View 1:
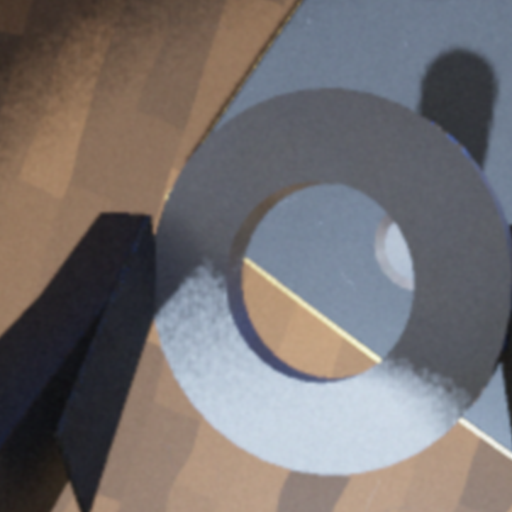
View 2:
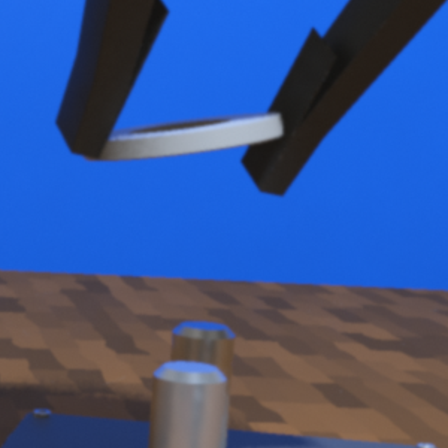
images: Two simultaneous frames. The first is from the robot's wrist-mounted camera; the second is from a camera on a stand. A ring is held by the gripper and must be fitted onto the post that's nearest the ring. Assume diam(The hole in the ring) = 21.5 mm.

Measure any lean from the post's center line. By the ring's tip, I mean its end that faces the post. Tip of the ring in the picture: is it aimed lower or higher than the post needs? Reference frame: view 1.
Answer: lower
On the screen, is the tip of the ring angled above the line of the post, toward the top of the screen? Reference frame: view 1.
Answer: No
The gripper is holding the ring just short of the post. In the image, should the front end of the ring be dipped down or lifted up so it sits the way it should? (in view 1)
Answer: up
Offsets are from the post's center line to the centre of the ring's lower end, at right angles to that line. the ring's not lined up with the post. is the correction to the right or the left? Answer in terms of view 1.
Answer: to the right
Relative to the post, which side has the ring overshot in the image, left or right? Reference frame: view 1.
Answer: Left
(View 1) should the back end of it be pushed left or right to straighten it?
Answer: right
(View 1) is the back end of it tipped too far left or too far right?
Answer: left
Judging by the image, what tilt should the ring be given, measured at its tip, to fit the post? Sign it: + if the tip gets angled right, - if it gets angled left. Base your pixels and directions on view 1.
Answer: -10°
